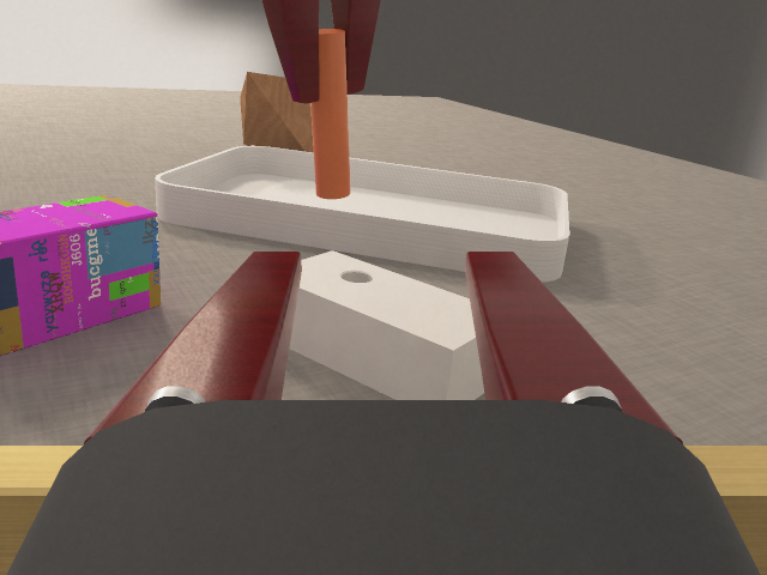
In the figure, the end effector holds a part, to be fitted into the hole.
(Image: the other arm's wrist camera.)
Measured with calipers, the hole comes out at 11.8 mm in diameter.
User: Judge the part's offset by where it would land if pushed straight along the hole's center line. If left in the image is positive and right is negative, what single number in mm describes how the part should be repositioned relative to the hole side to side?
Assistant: -10.4 mm
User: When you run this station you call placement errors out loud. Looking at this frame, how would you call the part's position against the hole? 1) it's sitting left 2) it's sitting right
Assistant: 1
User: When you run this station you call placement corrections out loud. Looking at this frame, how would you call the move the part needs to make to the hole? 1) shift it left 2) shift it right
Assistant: 2
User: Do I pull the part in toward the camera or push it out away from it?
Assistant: Push it out away from the camera, 12.8 mm.
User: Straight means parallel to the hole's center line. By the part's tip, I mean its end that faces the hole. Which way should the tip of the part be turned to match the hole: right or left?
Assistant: Left
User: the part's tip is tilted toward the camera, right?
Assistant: no
